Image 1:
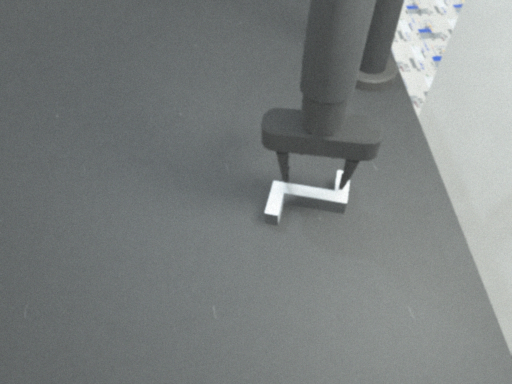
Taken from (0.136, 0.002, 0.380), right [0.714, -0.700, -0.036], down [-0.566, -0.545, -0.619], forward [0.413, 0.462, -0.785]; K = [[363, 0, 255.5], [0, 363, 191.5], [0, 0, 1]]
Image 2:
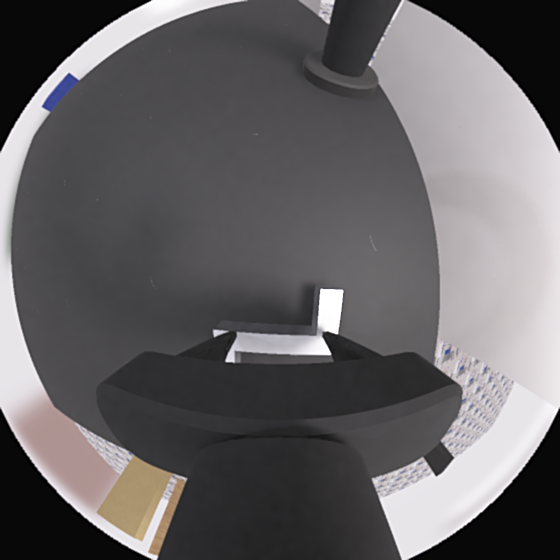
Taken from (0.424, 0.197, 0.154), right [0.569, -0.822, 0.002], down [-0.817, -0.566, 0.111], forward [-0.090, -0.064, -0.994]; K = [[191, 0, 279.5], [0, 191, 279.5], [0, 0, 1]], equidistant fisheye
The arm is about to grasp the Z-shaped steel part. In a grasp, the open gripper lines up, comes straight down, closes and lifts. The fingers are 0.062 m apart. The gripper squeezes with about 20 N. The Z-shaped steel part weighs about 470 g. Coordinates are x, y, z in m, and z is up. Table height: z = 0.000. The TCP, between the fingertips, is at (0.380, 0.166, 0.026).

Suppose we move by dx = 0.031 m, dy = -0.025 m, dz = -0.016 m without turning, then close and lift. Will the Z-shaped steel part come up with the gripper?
Yes

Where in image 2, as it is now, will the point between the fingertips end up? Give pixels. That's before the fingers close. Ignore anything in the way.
(327, 313)
